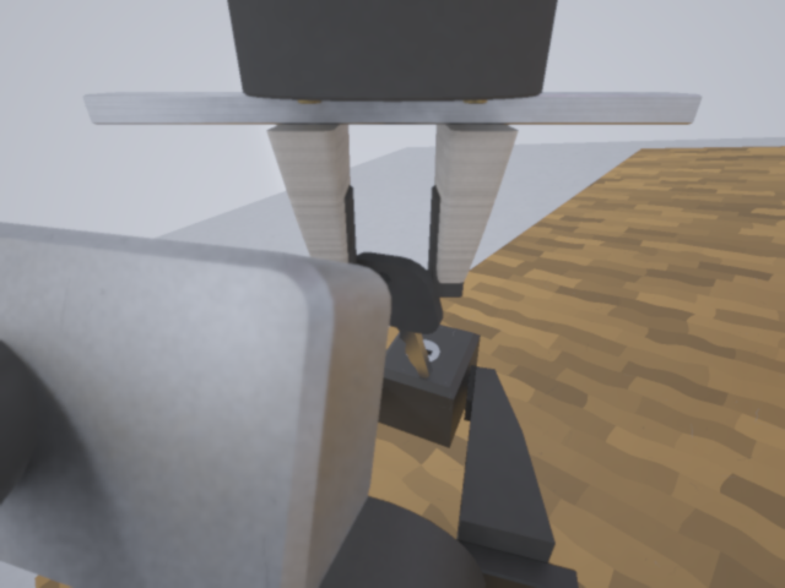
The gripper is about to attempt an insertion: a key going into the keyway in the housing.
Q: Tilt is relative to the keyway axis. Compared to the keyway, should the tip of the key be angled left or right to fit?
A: Left.

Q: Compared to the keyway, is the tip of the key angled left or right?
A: Right.

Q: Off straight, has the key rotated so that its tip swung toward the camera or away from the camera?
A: Away from the camera

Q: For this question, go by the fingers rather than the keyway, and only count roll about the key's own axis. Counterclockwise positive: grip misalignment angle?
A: -30°

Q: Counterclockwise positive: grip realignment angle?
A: +30°

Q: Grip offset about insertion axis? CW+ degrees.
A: +30°

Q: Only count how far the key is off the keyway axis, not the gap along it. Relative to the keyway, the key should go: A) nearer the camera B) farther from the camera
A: B
